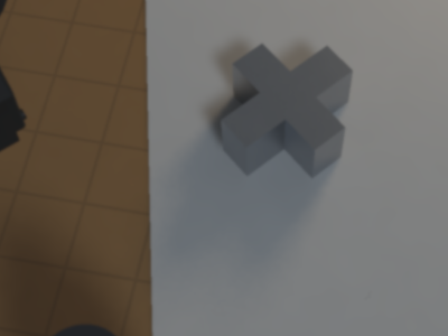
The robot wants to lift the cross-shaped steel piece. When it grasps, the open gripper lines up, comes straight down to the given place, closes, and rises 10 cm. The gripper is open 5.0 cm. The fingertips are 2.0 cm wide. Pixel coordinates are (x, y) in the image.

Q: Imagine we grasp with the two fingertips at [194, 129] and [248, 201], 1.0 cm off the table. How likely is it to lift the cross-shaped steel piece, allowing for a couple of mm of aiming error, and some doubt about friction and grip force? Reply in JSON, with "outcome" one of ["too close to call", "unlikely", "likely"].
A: {"outcome": "too close to call"}
